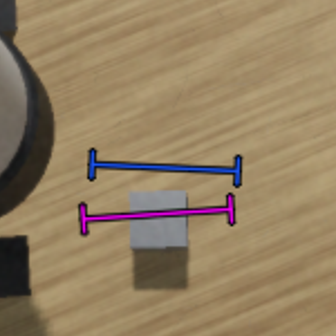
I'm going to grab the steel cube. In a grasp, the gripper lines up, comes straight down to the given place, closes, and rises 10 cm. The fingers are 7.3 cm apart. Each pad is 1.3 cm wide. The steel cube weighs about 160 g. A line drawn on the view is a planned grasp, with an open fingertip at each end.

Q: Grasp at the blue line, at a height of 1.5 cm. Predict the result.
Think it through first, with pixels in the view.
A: Open fingertips: (92, 164) and (237, 171)
Way in: clear.
Between the pads: nothing. They close 0.6 cm to the side of it.
Answer: The fingers miss it, and close on air.
